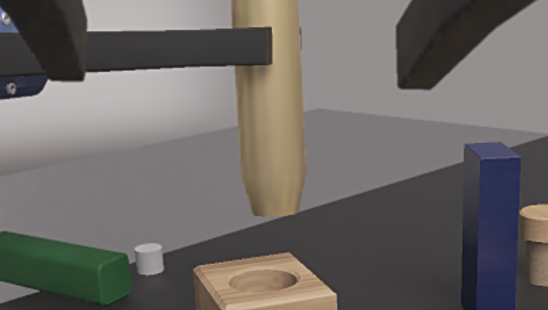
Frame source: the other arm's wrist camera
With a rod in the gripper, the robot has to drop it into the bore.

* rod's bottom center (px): (275, 213)
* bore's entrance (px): (262, 278)
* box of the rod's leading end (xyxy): [253, 210, 298, 216]
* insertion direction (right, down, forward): [0.07, 0.95, 0.29]
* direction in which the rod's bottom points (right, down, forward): [0.06, 0.99, 0.13]
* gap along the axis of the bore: 0.0173 m
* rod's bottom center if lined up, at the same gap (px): (260, 229)
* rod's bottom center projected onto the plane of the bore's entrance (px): (277, 259)
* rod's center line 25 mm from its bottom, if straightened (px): (272, 144)
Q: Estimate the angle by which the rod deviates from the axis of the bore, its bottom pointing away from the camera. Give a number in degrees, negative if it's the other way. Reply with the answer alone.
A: -10
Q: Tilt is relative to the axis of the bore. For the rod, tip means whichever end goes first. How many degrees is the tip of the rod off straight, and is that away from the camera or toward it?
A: 10°, toward the camera
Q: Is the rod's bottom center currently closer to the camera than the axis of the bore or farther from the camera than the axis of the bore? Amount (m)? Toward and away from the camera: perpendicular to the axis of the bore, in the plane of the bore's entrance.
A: 0.0181 m farther
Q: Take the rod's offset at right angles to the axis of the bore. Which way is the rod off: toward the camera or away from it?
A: Away from the camera, 18.1 mm.
